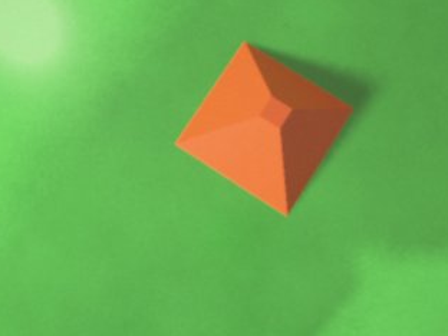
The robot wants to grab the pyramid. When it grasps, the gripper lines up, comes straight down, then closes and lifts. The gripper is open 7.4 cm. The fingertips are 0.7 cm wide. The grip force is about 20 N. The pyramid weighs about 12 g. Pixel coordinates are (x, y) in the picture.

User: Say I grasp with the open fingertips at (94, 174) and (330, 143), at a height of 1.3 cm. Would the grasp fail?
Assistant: Yes
